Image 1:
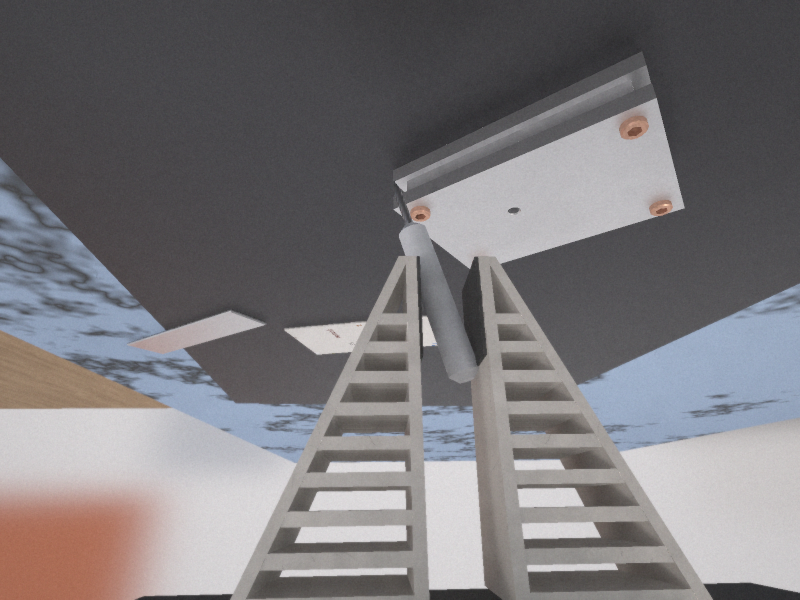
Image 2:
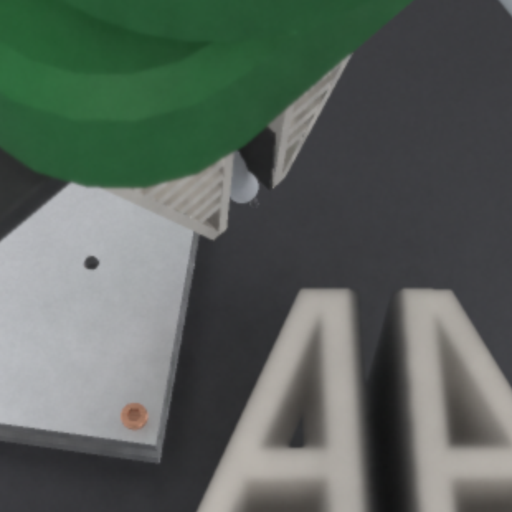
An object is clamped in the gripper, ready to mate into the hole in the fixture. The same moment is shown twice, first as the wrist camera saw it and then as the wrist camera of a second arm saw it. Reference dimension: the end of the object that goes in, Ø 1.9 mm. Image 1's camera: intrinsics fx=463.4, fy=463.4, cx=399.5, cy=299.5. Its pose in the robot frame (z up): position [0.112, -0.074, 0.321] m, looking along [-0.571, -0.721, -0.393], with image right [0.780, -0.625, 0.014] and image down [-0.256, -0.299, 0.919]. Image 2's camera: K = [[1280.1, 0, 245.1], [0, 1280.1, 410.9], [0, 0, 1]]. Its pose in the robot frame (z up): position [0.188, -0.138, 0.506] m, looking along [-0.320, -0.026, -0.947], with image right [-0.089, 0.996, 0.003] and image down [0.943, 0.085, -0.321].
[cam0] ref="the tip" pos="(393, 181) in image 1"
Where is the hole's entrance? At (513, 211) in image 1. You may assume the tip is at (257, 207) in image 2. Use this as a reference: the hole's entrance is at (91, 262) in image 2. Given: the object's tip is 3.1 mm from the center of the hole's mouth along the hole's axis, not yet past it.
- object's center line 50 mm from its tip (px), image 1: (463, 371)
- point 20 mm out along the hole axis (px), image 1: (522, 273)
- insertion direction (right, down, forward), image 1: [-0.01, -0.92, 0.39]
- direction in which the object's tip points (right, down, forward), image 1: [-0.30, -0.89, 0.35]
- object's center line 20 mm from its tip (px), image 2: (237, 180)
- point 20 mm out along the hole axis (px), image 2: (80, 220)
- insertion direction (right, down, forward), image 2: [0.00, 0.32, 0.95]
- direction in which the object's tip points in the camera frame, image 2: [0.21, 0.13, 0.97]
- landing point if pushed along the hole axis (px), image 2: (257, 214)
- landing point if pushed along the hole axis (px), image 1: (393, 170)
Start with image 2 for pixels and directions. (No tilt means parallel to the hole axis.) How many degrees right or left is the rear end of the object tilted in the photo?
14° left.
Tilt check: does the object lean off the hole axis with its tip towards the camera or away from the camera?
away
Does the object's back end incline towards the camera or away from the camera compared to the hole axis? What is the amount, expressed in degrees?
towards, 10 deg
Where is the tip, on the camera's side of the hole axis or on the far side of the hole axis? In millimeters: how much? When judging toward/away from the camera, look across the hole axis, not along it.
far side, 8 mm
